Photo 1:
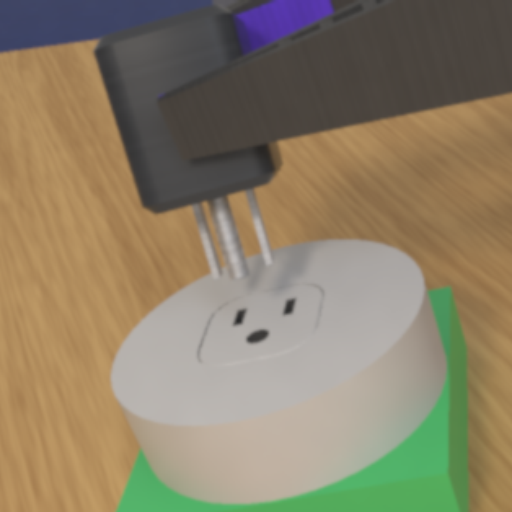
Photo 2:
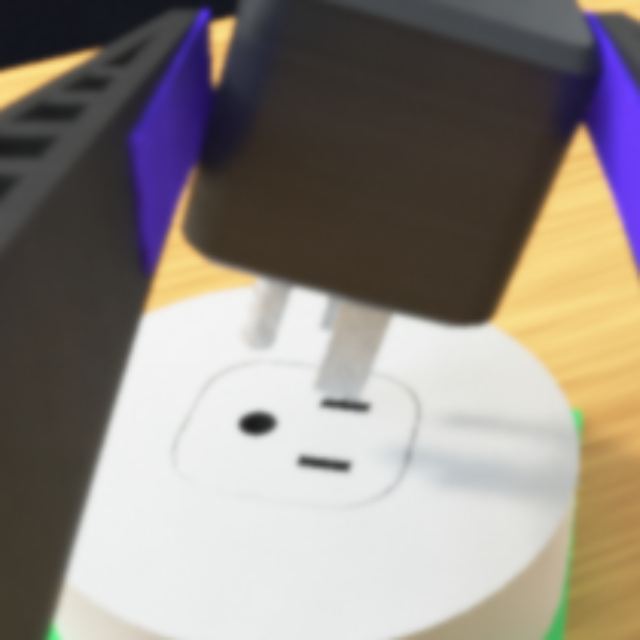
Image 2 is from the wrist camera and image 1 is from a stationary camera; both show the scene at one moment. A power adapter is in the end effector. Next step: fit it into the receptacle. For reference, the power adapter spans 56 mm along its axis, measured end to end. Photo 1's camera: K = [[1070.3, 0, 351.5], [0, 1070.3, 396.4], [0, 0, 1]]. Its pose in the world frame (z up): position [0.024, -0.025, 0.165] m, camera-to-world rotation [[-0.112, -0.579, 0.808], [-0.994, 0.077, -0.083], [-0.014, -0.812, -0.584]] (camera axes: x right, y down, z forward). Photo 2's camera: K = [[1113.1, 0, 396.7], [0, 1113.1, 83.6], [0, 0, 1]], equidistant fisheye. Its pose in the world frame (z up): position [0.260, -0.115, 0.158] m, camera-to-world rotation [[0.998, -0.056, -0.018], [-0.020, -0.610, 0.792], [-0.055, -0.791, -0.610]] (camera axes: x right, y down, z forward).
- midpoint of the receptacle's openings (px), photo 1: (261, 323)
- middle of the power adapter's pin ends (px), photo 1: (242, 274)
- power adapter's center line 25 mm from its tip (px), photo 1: (211, 167)
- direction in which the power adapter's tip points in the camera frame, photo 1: [0.26, 0.93, 0.26]
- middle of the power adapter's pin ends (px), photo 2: (299, 353)
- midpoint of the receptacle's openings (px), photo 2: (298, 429)
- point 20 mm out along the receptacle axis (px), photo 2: (290, 310)
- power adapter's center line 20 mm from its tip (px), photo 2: (342, 231)
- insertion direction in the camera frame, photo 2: [0.01, 0.92, 0.38]
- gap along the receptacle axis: 13 mm
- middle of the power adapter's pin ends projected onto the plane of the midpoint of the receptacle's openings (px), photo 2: (304, 429)
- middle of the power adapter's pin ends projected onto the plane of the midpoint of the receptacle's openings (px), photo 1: (261, 321)
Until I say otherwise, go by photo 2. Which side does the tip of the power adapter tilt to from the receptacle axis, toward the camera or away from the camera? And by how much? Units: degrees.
4.5 degrees away
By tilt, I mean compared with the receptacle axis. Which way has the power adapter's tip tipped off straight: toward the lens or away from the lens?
Away from the lens, by 4.5°.
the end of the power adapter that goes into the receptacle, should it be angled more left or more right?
right
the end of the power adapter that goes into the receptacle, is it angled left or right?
left
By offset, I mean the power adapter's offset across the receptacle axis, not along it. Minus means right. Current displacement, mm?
-1 mm
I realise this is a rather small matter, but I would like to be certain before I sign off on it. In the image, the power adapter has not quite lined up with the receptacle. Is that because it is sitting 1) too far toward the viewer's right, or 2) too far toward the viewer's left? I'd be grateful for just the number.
1
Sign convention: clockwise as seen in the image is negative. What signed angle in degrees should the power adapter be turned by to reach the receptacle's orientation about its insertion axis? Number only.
-10.5
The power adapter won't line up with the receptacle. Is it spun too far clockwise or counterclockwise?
It's spun 10.5° too far counterclockwise.
